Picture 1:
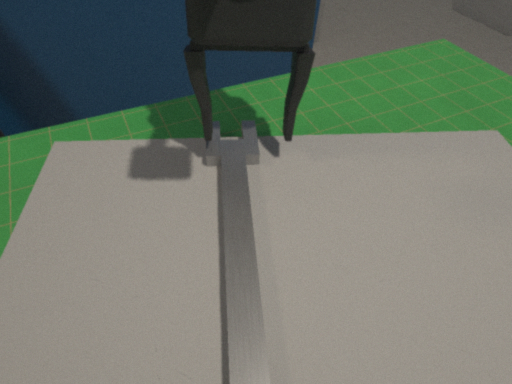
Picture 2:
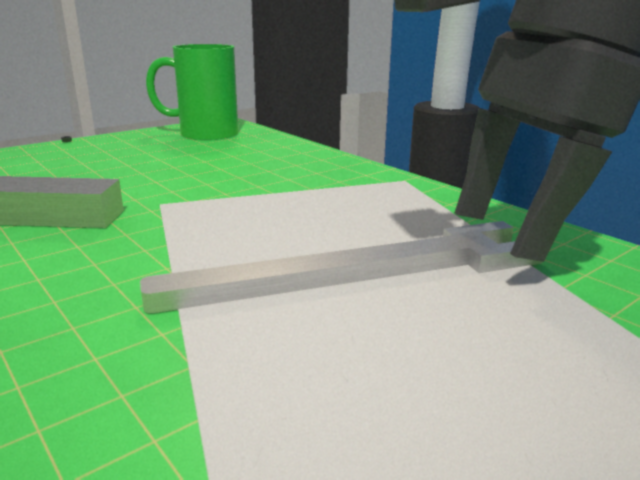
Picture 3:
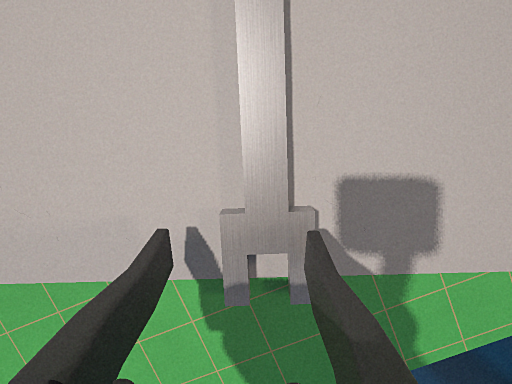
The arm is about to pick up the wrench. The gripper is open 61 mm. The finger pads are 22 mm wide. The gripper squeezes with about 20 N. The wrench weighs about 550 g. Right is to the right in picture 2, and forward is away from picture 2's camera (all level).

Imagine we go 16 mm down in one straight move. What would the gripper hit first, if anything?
The wrench
